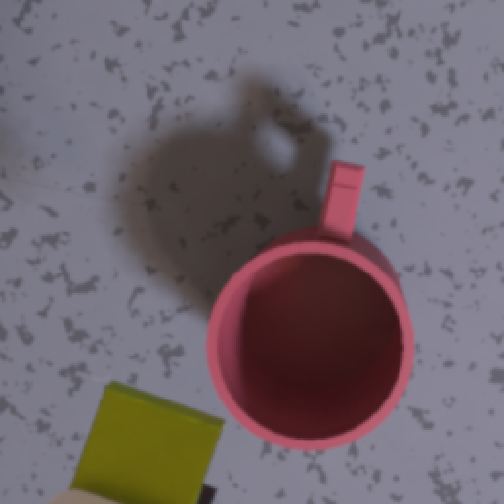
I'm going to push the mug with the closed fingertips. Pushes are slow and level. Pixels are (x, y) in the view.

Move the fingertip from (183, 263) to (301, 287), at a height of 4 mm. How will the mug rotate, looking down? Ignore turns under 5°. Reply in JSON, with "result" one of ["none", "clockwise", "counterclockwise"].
{"result": "none"}
